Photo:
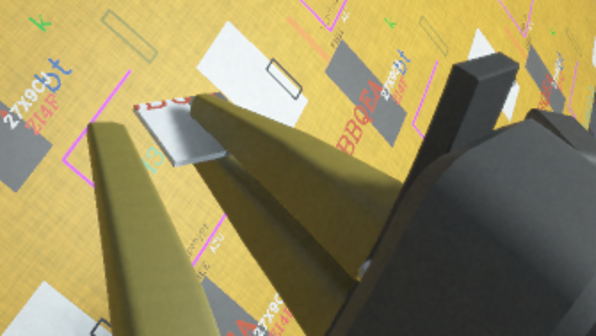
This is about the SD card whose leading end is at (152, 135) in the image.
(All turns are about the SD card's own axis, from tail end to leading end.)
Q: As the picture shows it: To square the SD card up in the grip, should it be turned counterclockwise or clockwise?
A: counterclockwise
